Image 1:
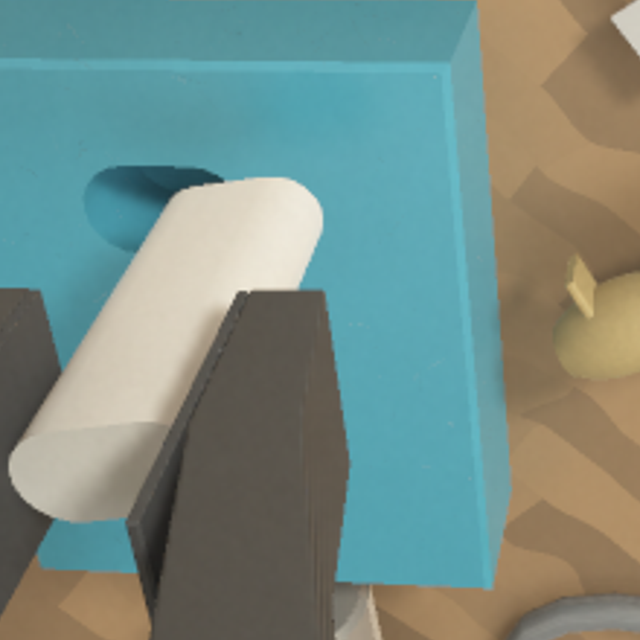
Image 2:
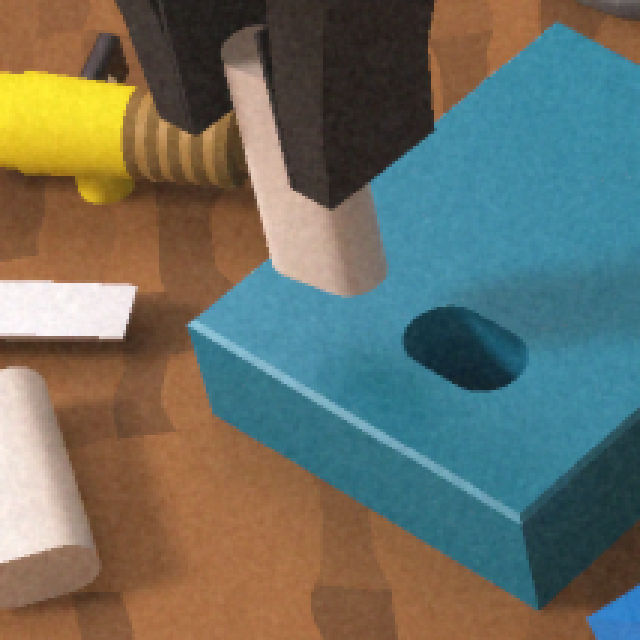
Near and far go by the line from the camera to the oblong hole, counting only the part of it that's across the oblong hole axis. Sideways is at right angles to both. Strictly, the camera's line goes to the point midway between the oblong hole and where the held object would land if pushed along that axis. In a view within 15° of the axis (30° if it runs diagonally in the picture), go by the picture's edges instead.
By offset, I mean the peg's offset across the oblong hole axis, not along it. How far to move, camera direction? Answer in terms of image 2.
7 mm toward the camera.
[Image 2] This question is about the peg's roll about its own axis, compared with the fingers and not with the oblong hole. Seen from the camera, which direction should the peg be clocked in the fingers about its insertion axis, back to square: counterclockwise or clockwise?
clockwise
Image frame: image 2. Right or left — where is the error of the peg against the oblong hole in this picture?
Left
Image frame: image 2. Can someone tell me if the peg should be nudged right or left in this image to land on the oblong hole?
It should be nudged right.
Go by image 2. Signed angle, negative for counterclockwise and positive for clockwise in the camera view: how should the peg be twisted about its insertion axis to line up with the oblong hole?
9°
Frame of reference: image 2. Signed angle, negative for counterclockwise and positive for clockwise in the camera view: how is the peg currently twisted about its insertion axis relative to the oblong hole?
-9°
